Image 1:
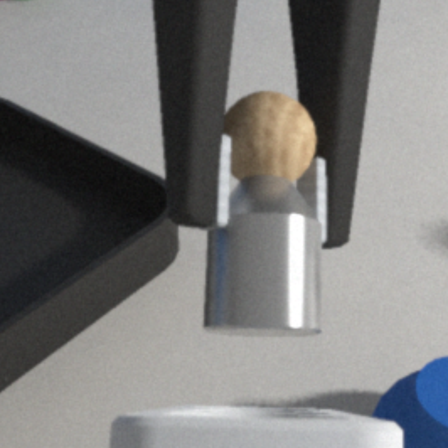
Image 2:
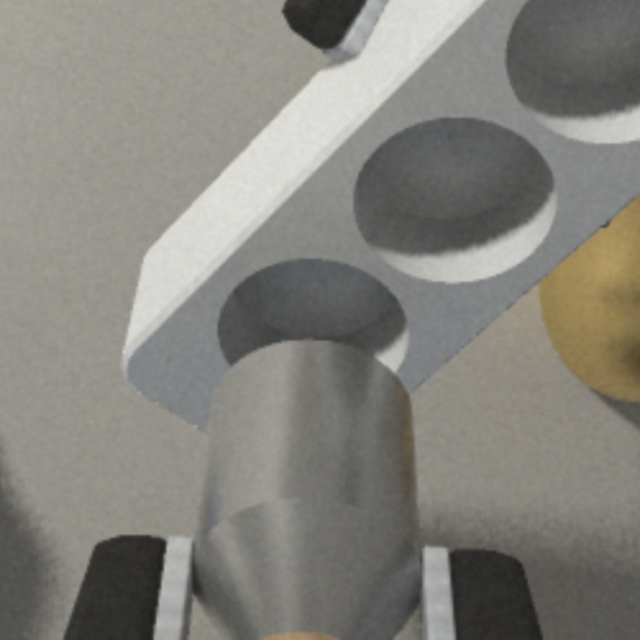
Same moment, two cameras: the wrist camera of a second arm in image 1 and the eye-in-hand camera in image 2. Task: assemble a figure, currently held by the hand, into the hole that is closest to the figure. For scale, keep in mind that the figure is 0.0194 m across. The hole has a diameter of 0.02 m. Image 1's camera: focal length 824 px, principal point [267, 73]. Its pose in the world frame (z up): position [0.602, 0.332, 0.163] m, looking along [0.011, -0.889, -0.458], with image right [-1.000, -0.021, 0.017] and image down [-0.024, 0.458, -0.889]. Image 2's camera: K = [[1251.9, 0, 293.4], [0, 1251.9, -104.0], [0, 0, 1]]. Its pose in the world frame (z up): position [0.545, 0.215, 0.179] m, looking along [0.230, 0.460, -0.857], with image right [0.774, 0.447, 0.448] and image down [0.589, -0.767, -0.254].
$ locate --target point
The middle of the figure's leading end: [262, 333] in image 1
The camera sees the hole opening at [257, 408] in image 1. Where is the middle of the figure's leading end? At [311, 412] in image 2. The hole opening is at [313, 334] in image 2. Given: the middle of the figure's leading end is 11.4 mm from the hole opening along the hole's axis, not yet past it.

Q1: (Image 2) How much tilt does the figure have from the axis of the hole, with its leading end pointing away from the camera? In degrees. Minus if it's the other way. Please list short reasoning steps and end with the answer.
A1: If it were straight, the figure would be seen about 47° from end-on
It's seen about 47° from end-on
Its rear end leans 47 - 47 = 0°
Final answer: 0
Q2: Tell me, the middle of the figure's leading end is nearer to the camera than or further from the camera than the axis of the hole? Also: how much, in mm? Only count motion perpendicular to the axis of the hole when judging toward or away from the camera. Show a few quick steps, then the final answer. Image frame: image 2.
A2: Image 2: leading end at [311, 412], hole at [313, 334]
Image 1: leading end at [262, 333], hole at [257, 408]
Let g be the gap along the axis, d the offset away from image 2's camera, and s the offset to the right in image 2
s ≈ 0.1 mm
In image 2 it looks 7.1 mm out along the axis: 0.69 g + 0.73 d = 7.1
In image 1 it looks 11.4 mm out along the axis: 1.0 g + 0.01 d - 0.01 s = 11.4
Solving: g = 11.4 mm, d = -1.1 mm
Final answer: 1.1 mm nearer
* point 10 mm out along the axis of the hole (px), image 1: [259, 342]
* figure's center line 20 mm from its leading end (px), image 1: [265, 211]
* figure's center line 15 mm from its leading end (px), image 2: [307, 552]
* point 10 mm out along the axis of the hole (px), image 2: [310, 409]
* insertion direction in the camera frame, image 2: [0.04, -0.41, 0.91]
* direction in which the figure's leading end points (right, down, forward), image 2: [0.04, -0.41, 0.91]
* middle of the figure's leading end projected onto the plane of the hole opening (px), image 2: [314, 327]
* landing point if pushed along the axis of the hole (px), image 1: [260, 408]
